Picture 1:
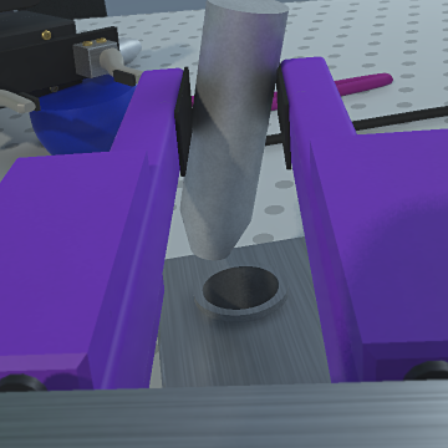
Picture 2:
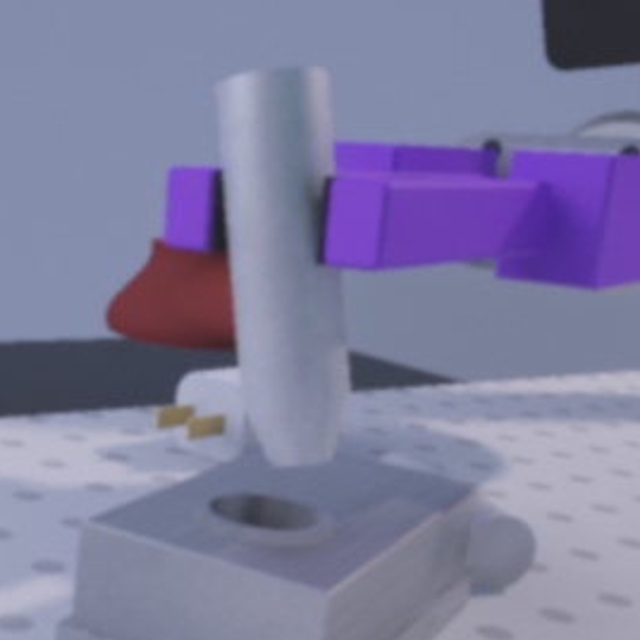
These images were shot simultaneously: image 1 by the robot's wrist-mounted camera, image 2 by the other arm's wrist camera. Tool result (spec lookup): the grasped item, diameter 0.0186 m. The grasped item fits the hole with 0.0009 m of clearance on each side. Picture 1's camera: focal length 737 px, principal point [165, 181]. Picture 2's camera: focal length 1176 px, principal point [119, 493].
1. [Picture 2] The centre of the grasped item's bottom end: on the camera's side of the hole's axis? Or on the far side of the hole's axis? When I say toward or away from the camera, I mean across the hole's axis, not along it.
Camera's side
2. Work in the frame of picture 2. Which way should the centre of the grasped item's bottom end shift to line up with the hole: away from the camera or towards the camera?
Away
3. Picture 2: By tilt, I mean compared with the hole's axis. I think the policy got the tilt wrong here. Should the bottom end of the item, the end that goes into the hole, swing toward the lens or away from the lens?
away
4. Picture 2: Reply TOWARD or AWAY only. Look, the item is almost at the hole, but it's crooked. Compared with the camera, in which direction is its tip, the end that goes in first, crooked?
TOWARD
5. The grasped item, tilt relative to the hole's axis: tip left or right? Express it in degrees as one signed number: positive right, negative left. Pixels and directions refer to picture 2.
12
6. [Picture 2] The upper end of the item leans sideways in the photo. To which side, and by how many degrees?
Left, 12°
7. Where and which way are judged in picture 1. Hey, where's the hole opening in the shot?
[240, 286]
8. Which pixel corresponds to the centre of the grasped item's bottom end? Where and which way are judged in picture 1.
[210, 249]
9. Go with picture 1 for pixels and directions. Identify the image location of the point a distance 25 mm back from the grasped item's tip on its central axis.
[223, 163]
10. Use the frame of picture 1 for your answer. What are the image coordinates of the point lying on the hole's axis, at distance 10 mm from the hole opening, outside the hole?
[236, 254]
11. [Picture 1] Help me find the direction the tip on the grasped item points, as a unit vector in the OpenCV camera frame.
[-0.10, 0.89, 0.44]
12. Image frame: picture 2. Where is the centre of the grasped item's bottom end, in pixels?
[300, 461]
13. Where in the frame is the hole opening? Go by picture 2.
[264, 511]
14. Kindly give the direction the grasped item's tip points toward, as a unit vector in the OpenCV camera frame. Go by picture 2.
[0.10, 0.99, 0.14]
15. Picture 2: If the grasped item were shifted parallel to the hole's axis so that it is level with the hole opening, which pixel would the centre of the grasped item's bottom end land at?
[291, 523]
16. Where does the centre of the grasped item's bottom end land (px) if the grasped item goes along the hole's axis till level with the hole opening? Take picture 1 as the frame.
[215, 286]
